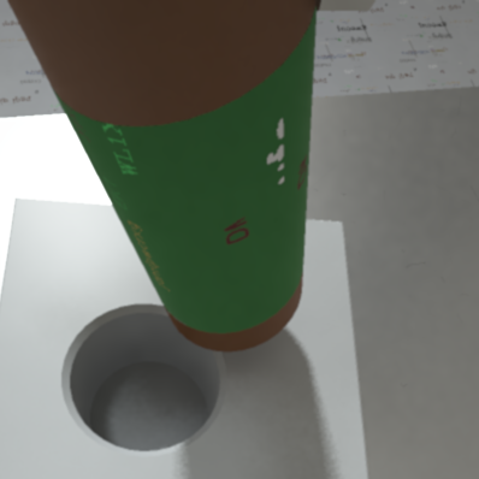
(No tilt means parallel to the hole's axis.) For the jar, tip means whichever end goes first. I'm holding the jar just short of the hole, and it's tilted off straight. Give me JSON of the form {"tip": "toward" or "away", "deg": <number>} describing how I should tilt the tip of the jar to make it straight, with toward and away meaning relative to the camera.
{"tip": "toward", "deg": 2}

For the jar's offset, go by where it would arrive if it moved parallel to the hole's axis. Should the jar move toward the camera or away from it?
toward

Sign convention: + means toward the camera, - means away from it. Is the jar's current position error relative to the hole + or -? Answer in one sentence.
The error is -.

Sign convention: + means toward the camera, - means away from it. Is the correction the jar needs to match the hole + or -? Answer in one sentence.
The correction is +.

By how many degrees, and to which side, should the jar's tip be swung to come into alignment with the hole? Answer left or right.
16 degrees, left

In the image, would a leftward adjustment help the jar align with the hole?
Yes

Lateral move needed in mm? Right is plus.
-22.7 mm
